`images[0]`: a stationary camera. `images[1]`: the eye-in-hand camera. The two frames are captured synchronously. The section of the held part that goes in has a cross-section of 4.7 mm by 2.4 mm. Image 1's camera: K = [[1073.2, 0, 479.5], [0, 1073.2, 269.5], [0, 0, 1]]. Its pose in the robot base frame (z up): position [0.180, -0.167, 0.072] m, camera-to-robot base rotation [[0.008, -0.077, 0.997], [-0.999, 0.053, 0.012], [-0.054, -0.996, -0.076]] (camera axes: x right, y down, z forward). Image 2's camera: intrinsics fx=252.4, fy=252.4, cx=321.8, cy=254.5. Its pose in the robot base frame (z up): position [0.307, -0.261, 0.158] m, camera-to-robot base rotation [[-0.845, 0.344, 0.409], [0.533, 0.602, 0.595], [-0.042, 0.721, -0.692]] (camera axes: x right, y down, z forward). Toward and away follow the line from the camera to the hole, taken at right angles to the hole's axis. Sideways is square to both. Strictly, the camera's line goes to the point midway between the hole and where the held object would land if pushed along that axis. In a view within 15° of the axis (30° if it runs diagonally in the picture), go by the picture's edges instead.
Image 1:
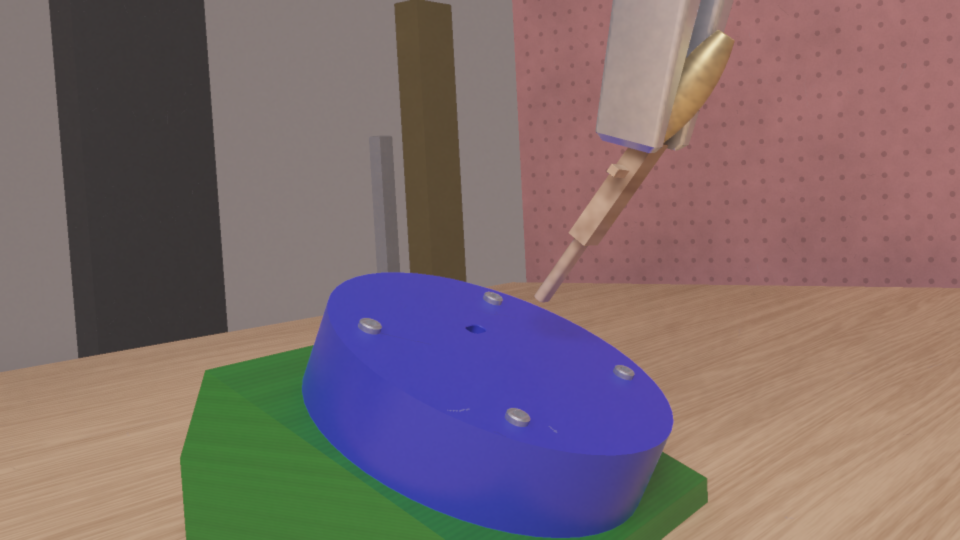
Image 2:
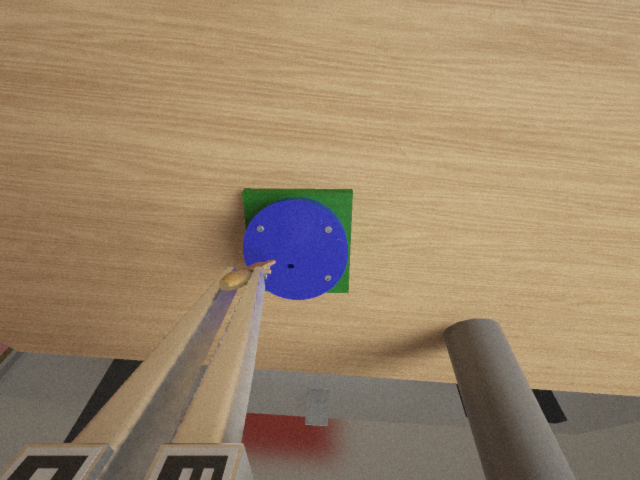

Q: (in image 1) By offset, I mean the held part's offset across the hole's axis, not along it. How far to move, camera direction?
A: 6.3 mm toward the camera.

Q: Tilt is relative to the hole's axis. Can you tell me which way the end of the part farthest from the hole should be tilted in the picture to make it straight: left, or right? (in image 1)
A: Left

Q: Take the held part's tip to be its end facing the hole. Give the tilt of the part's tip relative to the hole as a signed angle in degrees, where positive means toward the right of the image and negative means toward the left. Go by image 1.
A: -13°

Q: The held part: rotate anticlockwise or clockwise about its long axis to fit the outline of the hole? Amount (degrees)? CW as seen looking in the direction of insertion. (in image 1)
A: 0°

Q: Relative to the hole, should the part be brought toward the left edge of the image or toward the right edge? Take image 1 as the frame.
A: It should be brought toward the left edge.

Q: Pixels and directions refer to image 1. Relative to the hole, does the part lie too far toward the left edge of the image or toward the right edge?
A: It lies too far toward the right edge.

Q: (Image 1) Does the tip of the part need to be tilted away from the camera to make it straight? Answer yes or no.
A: no

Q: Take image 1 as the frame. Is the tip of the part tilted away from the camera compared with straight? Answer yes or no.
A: yes

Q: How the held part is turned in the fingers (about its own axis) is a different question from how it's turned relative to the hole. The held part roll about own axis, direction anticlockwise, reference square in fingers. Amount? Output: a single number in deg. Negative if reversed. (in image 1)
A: -1
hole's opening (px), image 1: [475, 328]
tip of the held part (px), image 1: [541, 298]
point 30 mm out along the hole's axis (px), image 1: [525, 196]
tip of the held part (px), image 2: [272, 261]
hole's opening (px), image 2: [290, 266]
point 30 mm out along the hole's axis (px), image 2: [281, 285]
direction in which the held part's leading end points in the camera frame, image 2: [0.11, -0.12, 0.99]
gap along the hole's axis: 9.2 mm
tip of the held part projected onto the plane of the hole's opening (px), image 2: [275, 256]
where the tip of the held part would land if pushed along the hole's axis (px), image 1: [526, 337]

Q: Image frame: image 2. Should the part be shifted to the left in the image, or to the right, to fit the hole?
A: It should be shifted to the right.

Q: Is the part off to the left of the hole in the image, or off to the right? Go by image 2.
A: It's off to the left.
